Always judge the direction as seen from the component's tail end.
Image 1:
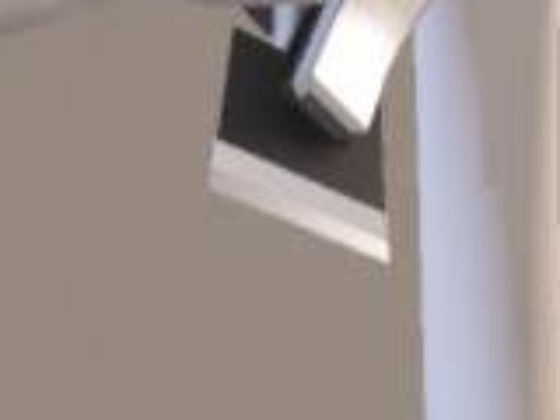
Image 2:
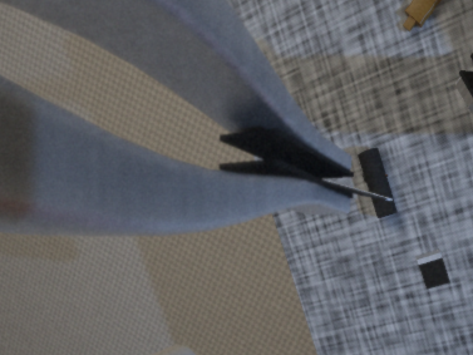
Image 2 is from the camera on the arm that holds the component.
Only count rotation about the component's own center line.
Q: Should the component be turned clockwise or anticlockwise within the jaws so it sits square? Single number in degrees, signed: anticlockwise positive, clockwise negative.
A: 16

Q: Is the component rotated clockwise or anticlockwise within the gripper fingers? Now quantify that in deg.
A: clockwise, 16°
